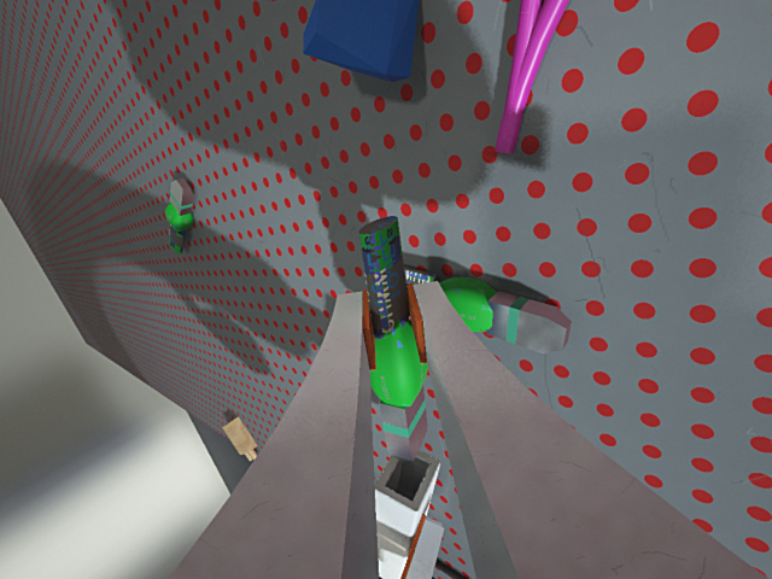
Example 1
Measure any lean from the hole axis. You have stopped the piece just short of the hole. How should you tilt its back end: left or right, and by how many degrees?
Right, 13°
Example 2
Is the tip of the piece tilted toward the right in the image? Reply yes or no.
yes
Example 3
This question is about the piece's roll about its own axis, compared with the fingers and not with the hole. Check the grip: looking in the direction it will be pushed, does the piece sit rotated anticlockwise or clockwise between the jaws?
It sits rotated clockwise between the jaws.
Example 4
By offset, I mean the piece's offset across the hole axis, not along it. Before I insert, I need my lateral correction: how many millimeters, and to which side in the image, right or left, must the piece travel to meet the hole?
0.8 mm, right
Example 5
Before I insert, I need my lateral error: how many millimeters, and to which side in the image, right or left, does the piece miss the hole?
0.8 mm, left
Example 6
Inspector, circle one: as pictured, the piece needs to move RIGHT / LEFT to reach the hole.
Right
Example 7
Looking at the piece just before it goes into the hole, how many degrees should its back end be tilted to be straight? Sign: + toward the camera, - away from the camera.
+4°
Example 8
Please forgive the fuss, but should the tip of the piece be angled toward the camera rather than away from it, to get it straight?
No
